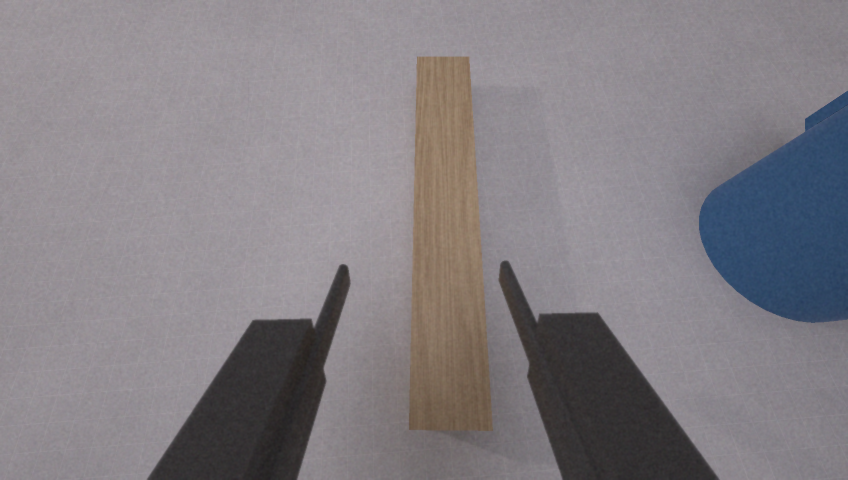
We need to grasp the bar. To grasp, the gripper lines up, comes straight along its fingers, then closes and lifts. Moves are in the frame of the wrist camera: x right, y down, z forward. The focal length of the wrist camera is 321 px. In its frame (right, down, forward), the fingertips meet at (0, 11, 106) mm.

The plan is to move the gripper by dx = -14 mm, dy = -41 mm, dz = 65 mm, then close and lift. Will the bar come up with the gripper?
No

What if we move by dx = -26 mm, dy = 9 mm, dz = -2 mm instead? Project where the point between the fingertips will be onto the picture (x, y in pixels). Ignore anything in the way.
(343, 300)

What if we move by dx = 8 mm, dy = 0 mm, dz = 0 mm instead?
(449, 272)

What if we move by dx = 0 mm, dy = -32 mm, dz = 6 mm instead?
(424, 178)

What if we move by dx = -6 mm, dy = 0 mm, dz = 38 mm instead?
(411, 264)
